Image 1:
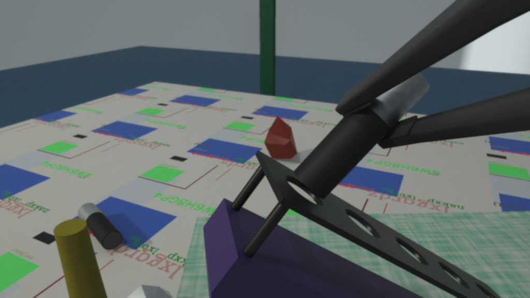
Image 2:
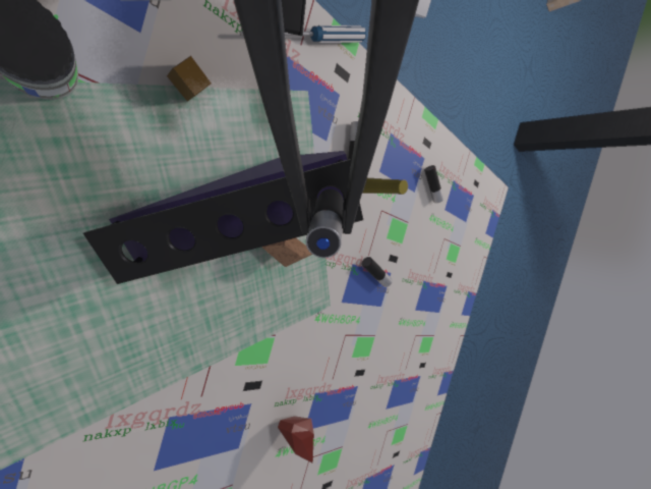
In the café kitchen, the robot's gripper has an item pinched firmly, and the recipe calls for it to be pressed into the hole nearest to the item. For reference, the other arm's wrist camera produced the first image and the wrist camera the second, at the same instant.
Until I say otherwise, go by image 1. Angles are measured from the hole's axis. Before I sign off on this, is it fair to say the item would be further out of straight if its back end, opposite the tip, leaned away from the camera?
Yes
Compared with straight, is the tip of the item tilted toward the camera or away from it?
The tip is tilted 5° toward the camera.
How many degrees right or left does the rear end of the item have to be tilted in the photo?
5° left.
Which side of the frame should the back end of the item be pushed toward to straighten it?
Left
